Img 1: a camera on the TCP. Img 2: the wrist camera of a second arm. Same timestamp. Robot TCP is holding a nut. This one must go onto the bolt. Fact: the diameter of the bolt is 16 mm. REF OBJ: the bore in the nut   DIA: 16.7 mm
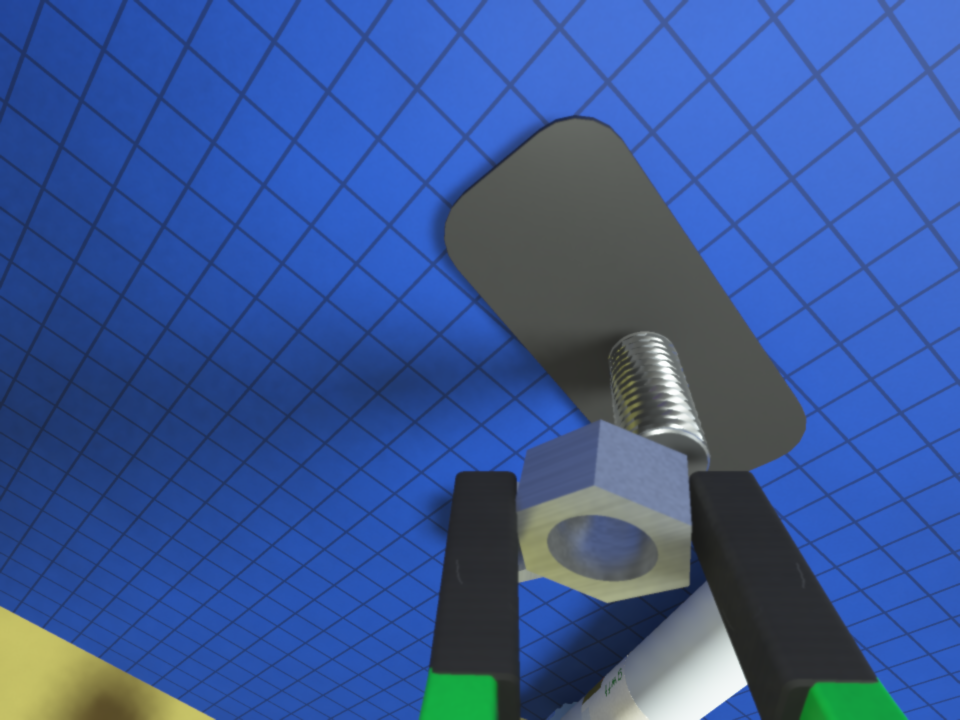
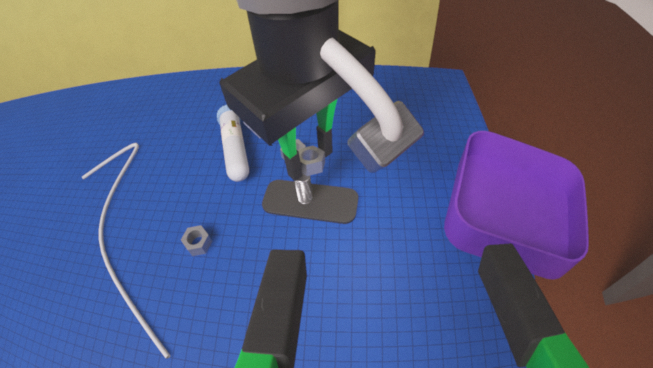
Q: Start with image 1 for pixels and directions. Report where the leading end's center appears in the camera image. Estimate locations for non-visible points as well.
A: (606, 481)
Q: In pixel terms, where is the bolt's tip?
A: (664, 464)
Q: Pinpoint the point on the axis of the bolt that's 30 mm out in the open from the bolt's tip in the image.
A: (697, 616)
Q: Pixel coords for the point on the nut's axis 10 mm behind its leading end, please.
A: (602, 530)
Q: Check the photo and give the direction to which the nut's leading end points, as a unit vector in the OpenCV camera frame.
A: [0.23, -0.61, 0.76]
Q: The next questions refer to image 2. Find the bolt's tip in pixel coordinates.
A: (302, 175)
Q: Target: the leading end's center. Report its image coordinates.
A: (310, 166)
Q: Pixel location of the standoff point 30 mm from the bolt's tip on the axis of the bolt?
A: (299, 154)
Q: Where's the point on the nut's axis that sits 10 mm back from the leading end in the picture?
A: (310, 157)
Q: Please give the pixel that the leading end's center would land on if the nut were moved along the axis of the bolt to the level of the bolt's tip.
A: (311, 170)
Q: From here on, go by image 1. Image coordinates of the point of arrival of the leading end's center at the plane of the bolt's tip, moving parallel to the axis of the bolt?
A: (604, 458)
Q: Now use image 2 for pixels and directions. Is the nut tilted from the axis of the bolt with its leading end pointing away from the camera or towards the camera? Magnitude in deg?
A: towards, 9°
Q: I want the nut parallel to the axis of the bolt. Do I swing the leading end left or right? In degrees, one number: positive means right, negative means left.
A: 1
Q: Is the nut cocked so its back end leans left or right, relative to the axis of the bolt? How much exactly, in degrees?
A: right, 1°
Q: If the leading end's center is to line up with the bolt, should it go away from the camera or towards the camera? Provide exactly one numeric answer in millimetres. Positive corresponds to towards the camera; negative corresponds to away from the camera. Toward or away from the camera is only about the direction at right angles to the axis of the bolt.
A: 5.6
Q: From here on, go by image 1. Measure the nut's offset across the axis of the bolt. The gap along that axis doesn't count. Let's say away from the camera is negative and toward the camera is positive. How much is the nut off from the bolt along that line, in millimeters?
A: +2.8 mm
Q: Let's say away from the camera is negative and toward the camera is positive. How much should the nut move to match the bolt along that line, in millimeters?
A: -2.8 mm
